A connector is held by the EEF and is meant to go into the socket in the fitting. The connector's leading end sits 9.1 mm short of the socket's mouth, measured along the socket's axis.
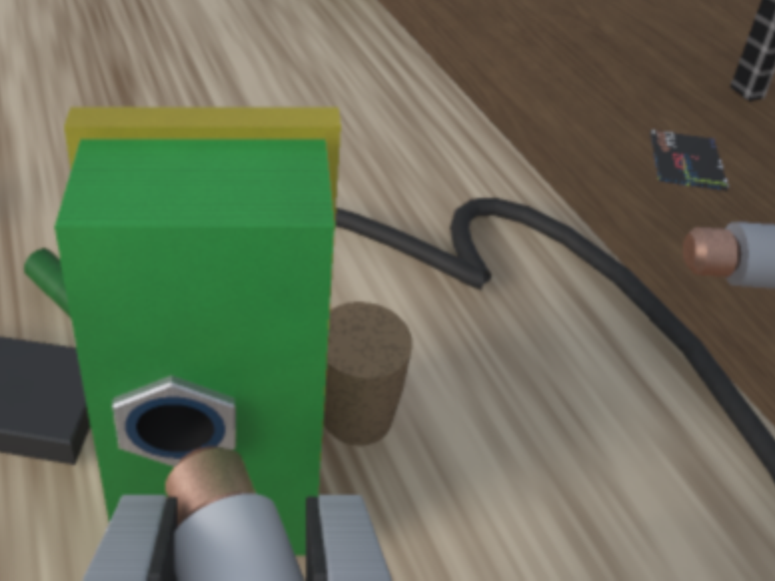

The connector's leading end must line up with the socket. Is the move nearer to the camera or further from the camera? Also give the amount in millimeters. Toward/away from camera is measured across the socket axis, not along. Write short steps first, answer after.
Leading end at (201, 465), socket at (175, 428)
Gap along the axis ≈ 9.1 mm
Pushed straight in, it lands at (204, 424)
Its miss has a component of 6.3 px nearer to the camera
Scale that way ≈ 3.04 px/mm
Offset = 6.3 / 3.04 = 2.1 mm
So: 2.1 mm further
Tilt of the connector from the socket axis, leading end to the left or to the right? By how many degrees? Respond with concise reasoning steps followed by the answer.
Leading end at (201, 465)
20 mm back along its center line: (234, 562)
If it were straight, that would be at (194, 569)
The difference has a component of 39.4 px to the right
At about 5.72 px/mm, that's 39.4 / 5.72 = 6.9 mm
Its rear end leans asin(6.9 / 20) = 20° that way, so its leading end points to the left
So: 20° left
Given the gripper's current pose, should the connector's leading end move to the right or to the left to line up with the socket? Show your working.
Leading end at (201, 465), socket at (175, 428)
Gap along the axis ≈ 9.1 mm
Pushed straight in, it lands at (204, 424)
Its miss has a component of 28.3 px to the right
Scale that way ≈ 4.94 px/mm
Offset = 28.3 / 4.94 = 5.7 mm
So: left
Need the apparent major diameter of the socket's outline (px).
79
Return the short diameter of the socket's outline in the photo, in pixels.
48
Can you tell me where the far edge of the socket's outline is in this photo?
(173, 452)
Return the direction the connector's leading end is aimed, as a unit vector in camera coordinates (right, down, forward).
[-0.35, -0.53, 0.78]
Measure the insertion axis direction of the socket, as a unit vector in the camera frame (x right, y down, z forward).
[0.00, -0.56, 0.83]
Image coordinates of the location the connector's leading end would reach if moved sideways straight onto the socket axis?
(171, 469)
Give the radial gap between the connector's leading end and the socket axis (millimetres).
6.1
